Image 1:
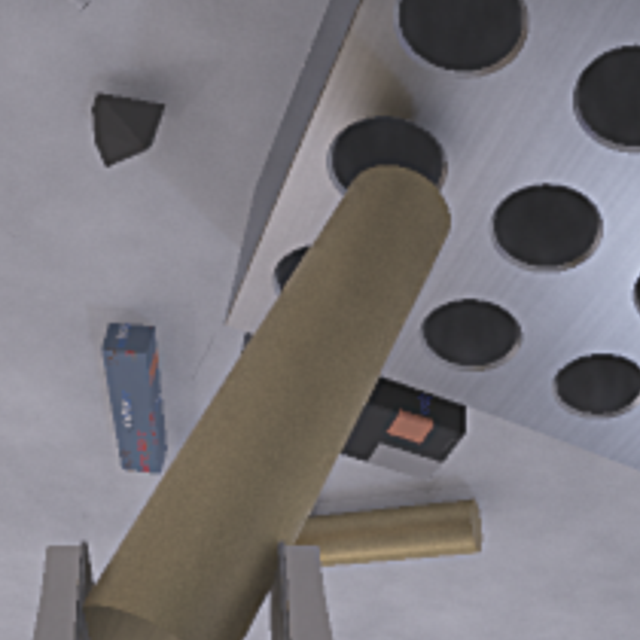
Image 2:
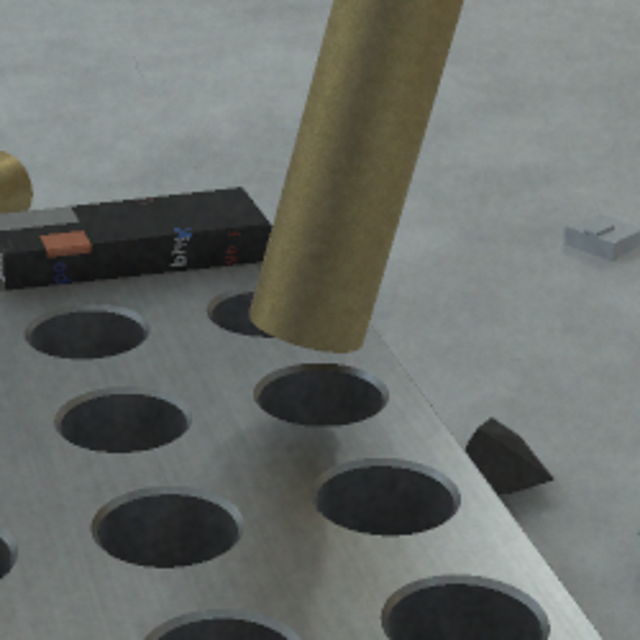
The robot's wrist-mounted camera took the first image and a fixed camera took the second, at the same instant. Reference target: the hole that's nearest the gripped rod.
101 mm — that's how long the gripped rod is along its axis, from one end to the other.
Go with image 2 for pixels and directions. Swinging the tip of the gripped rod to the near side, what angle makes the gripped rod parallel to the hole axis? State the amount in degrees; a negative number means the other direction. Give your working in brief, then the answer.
If it were straight, the gripped rod would be seen about 64° from end-on
It's seen about 72° from end-on
Its rear end leans 72 - 64 = 8° to the far side, so its tip points to the near side
=> -8
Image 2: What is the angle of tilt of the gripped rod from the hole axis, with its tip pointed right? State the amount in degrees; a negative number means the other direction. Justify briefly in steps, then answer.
Tip at [306, 328]
50 mm back along its center line: [383, 51]
If it were straight, that would be at [309, 52]
The difference has a component of 74.7 px right
At about 6.12 px/mm, that's 74.7 / 6.12 = 12.2 mm
Its rear end leans asin(12.2 / 50) = 14° that way, so its tip points left
=> -14
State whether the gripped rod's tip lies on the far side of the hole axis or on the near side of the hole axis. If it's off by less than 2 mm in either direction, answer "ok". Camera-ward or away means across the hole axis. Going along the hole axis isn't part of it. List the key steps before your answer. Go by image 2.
Image 2: tip at [306, 328], hole at [321, 393]
Image 1: tip at [398, 212], hole at [386, 166]
Let g be the gap along the axis, d the offset away from image 2's camera, and s the offset to the right in image 2
s ≈ -2.8 mm
In image 2 it looks 11.3 mm out along the axis: 0.88 g + 0.47 d = 11.3
In image 1 it looks 2.8 mm across the axis (right is positive): -0.59 d - 0.81 s = 2.8
Solving: g = 13.3 mm, d = -0.9 mm
=> ok
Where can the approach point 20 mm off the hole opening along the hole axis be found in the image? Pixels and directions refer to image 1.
[382, 228]
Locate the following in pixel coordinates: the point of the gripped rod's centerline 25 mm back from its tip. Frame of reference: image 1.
[354, 290]
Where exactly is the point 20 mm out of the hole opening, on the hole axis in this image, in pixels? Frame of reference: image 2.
[322, 292]
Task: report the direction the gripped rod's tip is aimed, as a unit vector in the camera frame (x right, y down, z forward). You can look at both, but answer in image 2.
[-0.23, 0.91, 0.34]
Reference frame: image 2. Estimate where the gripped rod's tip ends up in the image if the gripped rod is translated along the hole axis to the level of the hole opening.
[305, 395]
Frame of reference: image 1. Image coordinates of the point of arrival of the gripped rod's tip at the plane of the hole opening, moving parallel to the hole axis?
[400, 171]
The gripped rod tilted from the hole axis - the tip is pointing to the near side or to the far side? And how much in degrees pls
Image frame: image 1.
far side, 3°
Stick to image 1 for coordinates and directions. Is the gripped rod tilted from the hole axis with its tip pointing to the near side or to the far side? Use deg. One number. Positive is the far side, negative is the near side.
3
